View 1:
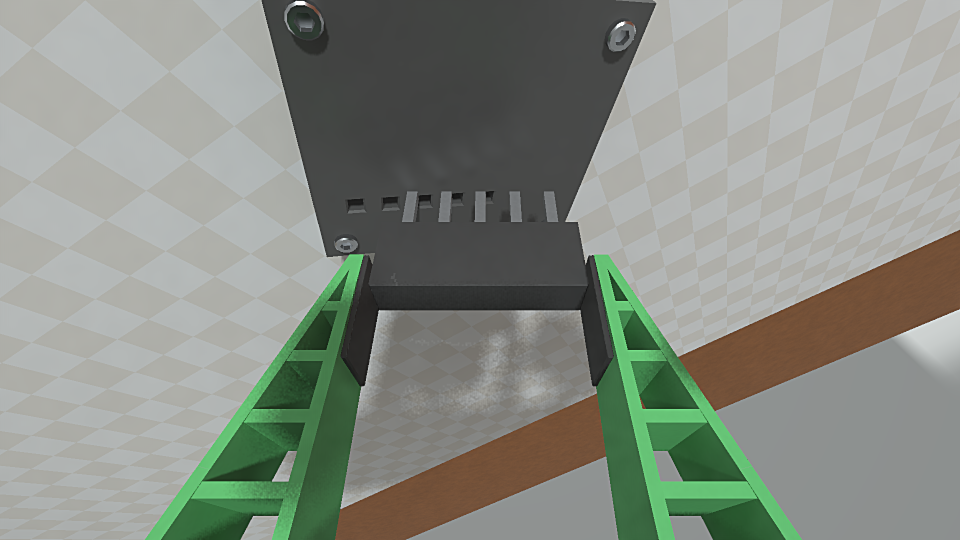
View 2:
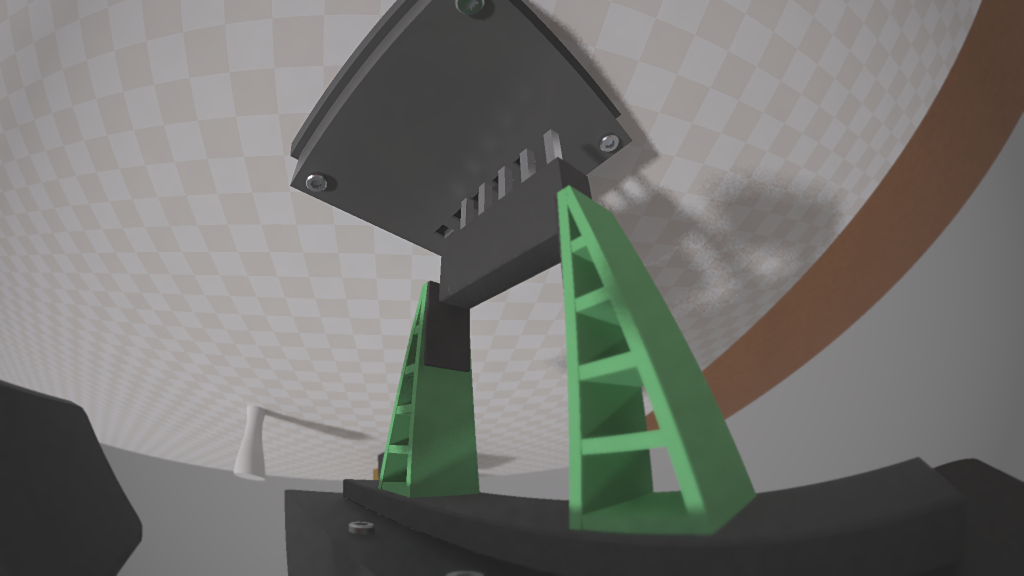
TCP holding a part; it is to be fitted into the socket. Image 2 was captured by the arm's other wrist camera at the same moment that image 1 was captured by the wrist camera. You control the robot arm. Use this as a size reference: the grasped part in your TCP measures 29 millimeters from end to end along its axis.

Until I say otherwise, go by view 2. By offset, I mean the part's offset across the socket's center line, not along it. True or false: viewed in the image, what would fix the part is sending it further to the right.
False
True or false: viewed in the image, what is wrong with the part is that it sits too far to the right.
True
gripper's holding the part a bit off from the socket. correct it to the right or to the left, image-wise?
to the left
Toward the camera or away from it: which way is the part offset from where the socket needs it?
Toward
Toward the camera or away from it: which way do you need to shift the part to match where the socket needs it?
Away
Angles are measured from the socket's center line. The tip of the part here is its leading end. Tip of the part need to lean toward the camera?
No
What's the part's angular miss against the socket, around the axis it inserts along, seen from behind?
9 degrees counterclockwise
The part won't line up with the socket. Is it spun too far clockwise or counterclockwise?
It's spun 9° too far counterclockwise.
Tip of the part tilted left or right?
Right
